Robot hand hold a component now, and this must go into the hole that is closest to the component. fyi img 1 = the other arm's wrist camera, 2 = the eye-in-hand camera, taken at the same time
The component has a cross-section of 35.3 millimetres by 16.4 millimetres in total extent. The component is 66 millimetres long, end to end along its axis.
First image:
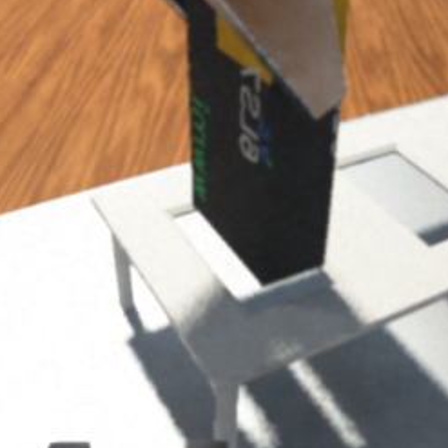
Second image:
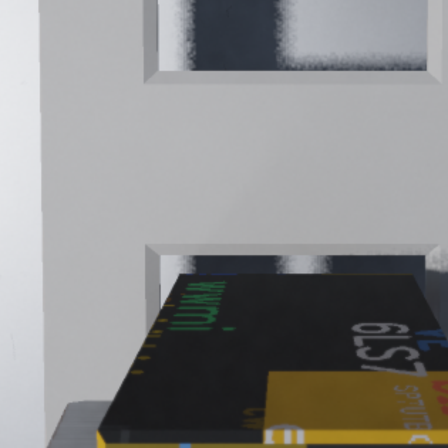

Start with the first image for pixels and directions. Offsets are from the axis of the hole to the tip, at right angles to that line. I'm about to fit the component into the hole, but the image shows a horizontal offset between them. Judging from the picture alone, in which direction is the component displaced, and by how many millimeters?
Right, 1 mm.
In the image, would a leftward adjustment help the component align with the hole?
Yes
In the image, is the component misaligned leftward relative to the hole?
No
